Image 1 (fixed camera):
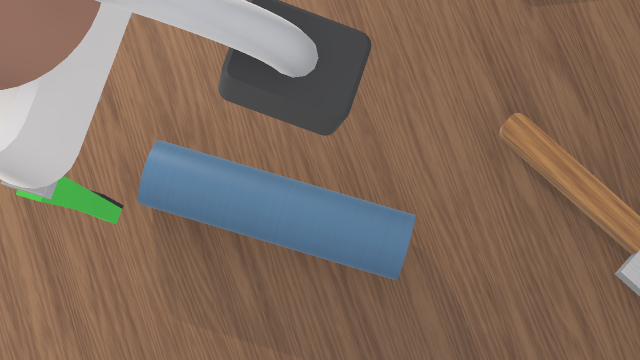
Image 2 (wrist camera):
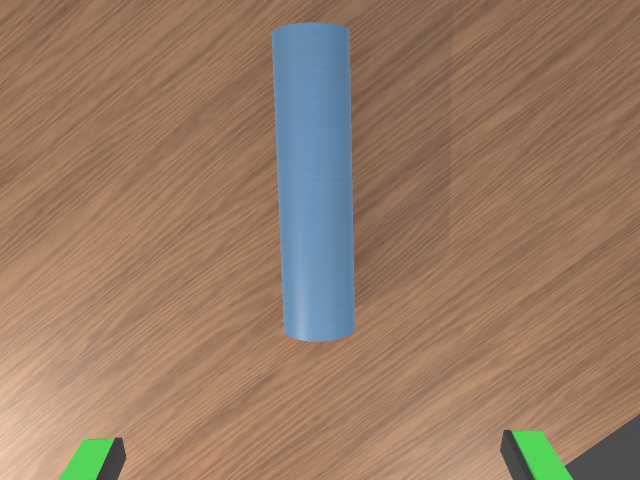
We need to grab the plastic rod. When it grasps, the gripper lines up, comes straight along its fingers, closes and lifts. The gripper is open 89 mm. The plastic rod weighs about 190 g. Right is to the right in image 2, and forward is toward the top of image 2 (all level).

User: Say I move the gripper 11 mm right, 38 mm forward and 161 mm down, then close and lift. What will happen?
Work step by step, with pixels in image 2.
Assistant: Open fingertips: (250, 213) and (414, 212)
Their height above the table: 24 mm
Way in: clear.
The fingers overlap it by 18 mm from their tips.
Width at the pads: 39 mm
Once gripped, the pads press on it about 15° from head-on.
Weight: about 190 g
Center of mass: (315, 187)
The pads can hold that.
Answer: It's held firmly, and lifts cleanly.

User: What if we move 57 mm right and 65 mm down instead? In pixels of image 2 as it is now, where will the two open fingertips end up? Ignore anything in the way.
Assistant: (346, 344) and (587, 340)

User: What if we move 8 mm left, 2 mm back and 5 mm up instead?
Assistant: (80, 467) and (474, 459)

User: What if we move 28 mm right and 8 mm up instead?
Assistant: (238, 464) and (636, 456)

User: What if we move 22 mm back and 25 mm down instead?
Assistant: (160, 467) and (465, 461)

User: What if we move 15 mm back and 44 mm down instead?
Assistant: (177, 411) and (448, 406)

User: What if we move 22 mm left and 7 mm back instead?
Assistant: (32, 473) and (407, 466)
